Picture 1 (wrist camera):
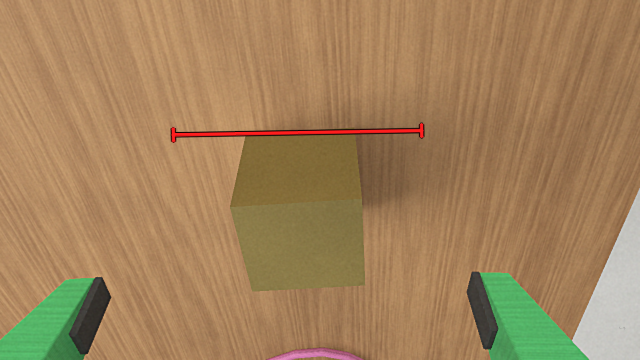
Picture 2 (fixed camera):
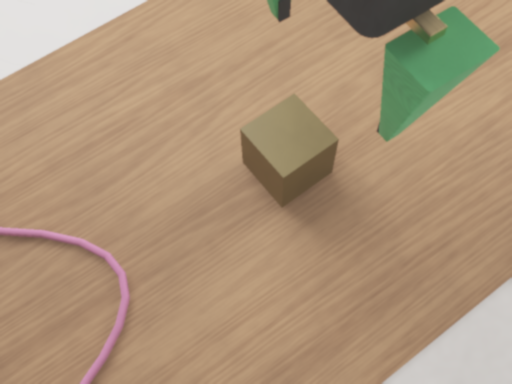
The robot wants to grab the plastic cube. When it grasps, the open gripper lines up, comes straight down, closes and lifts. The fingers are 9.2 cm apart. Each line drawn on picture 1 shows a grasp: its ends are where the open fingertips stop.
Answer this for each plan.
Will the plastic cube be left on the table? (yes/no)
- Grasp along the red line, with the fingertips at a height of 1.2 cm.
yes
